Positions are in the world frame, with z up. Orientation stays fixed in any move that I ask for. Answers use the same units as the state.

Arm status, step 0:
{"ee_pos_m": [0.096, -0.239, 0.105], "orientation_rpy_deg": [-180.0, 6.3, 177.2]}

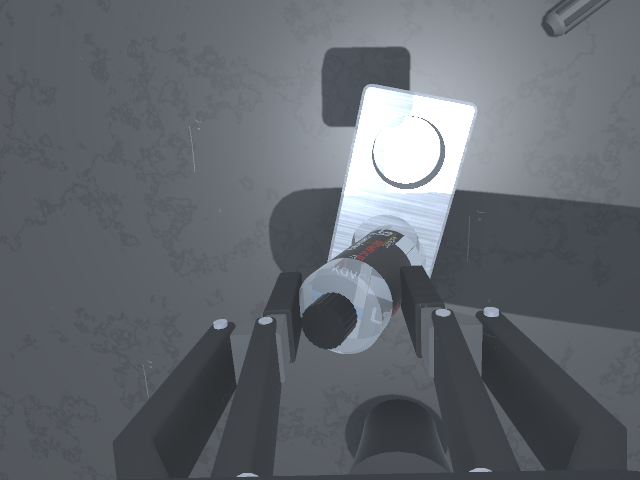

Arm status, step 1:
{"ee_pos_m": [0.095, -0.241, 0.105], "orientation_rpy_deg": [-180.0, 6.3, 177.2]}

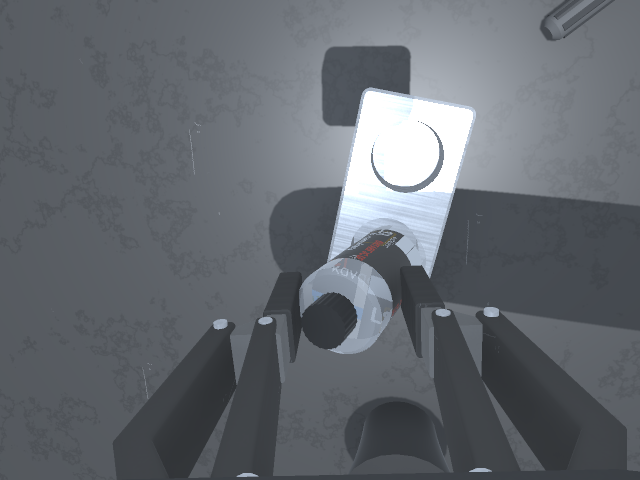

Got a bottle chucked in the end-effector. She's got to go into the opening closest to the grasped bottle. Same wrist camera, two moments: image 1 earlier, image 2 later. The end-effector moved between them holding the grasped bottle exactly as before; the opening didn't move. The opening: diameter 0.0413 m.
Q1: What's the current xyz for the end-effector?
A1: [0.095, -0.241, 0.105]

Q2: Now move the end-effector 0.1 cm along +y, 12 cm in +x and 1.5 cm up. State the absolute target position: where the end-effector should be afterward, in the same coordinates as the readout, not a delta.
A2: [0.215, -0.240, 0.120]

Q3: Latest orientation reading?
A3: [-180.0, 6.3, 177.2]

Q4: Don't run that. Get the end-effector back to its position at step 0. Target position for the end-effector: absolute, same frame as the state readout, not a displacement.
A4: [0.096, -0.239, 0.105]
